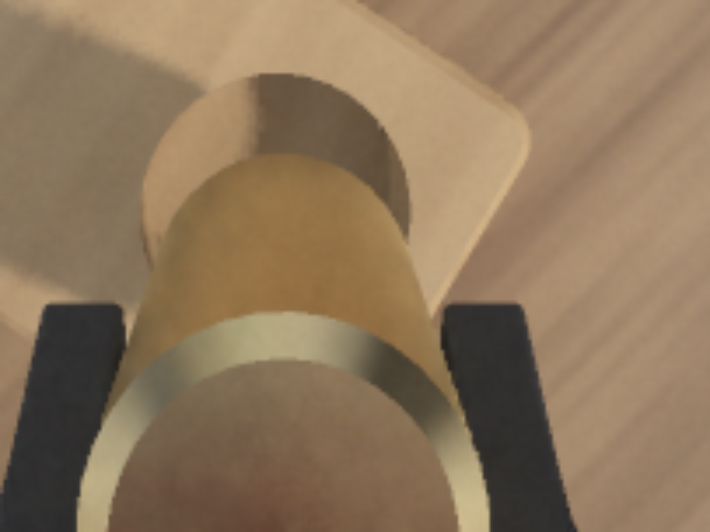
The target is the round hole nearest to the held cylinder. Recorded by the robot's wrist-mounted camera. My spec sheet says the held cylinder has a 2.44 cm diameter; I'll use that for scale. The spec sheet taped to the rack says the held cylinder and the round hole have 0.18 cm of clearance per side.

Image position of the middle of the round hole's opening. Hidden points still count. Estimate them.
[276, 212]
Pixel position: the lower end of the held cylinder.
[283, 282]
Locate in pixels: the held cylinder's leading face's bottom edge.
[283, 395]
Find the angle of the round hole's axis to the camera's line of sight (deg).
14°
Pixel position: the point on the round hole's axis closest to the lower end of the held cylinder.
[282, 241]
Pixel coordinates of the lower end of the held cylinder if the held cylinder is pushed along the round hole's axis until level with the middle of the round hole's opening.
[276, 249]
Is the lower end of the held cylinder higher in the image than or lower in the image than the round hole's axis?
lower
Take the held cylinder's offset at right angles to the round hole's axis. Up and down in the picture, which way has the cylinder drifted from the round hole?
Down
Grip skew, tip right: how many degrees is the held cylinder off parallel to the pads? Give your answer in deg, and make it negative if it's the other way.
0
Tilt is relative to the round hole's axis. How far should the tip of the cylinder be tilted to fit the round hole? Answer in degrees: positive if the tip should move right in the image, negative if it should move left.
-4°
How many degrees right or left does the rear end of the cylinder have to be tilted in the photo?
4° right.
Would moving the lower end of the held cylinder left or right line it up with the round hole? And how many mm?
0.0 mm
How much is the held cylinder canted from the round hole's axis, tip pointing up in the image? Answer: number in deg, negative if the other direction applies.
-1
